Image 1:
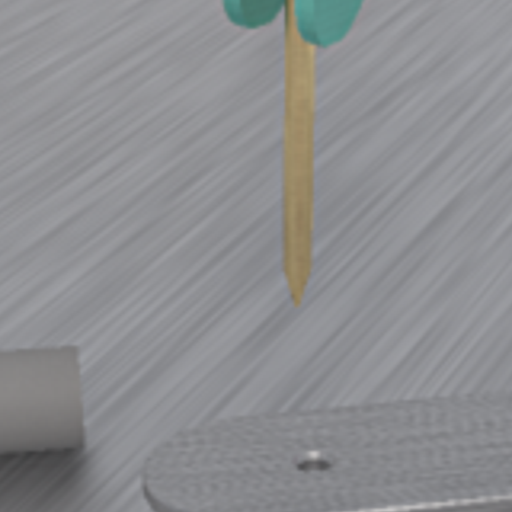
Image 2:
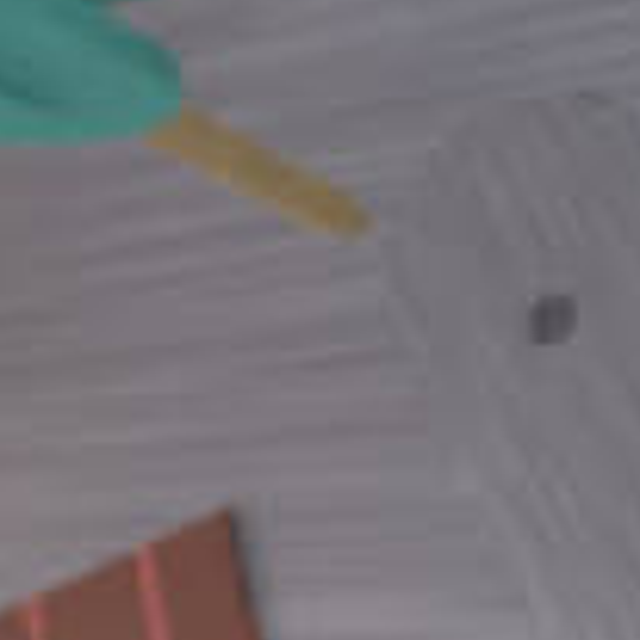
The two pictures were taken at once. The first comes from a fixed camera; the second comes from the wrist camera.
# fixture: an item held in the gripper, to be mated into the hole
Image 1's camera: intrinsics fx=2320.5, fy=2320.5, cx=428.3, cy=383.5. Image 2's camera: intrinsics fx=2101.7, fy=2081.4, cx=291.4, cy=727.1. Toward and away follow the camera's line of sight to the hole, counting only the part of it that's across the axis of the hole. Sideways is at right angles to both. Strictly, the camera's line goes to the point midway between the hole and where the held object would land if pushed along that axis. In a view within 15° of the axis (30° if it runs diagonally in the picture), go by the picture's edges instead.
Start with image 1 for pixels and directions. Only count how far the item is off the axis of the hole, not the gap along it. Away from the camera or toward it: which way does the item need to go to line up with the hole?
away
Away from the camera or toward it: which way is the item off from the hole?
toward
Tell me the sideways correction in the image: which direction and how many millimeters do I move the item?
Right, 1.9 mm
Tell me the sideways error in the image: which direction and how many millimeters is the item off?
Left, 1.9 mm
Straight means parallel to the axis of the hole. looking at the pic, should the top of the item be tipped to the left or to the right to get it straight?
left
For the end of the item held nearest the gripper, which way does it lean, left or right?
right
